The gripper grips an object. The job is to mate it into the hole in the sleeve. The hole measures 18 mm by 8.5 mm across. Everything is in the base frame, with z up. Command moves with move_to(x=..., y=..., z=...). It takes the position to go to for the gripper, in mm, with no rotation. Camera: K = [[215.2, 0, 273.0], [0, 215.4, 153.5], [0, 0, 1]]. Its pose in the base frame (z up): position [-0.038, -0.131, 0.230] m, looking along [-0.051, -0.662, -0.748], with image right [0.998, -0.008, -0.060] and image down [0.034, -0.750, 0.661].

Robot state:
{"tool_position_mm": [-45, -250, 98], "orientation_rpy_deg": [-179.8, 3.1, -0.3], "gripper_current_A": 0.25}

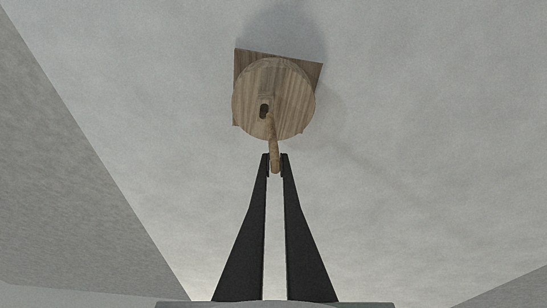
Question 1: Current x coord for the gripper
-45 mm

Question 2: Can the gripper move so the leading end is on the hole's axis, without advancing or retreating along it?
move_to(x=-51, y=-242, z=98)
